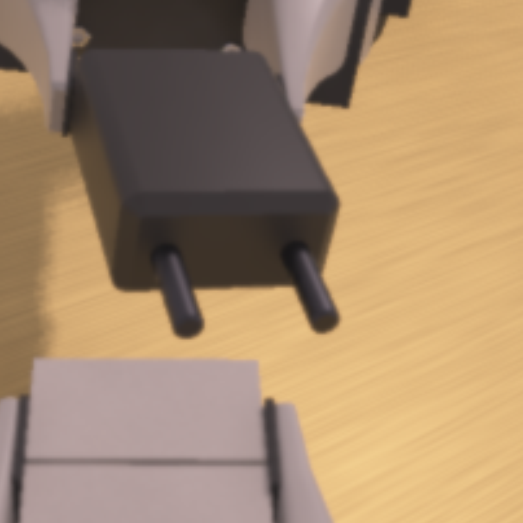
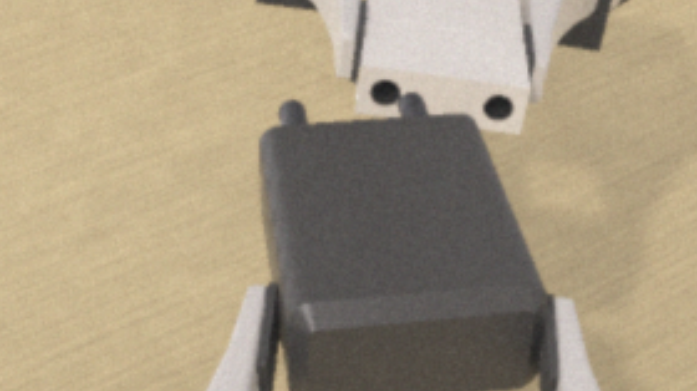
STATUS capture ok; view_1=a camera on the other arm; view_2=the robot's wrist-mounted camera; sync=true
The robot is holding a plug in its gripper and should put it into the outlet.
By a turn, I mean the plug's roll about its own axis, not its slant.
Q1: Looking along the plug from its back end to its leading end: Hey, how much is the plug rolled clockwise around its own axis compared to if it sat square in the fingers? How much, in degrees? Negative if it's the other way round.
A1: 0
